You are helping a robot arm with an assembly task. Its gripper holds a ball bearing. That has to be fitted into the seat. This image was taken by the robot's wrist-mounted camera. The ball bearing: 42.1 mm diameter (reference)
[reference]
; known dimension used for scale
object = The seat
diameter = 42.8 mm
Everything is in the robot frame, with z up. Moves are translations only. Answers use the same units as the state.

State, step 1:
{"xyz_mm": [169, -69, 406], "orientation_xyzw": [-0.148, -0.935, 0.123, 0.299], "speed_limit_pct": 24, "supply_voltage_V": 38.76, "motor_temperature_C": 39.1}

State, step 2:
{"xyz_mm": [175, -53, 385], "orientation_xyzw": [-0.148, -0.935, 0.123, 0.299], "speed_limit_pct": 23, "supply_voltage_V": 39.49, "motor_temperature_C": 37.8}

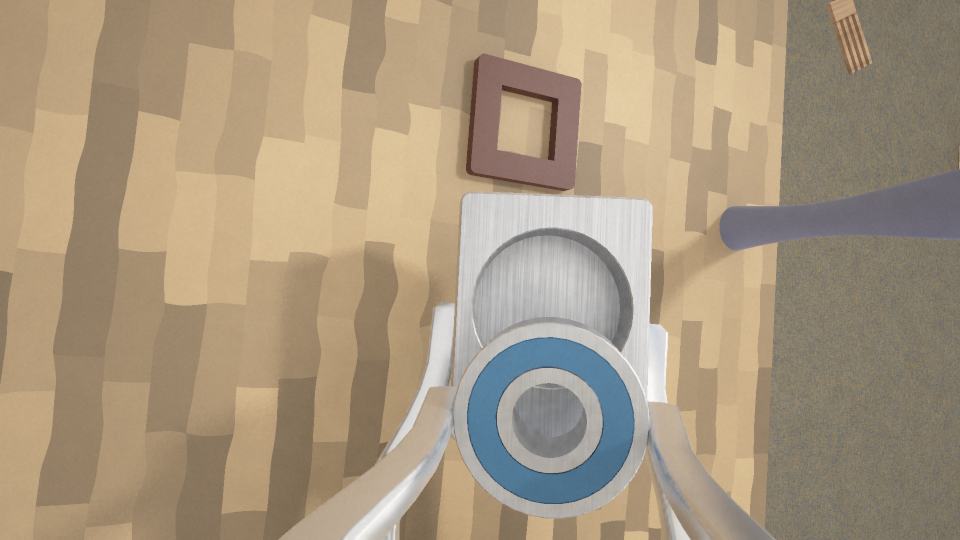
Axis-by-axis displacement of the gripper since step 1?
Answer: [6, 16, -21]
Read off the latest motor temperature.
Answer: 37.8 C
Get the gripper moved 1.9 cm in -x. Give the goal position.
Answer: [156, -53, 385]
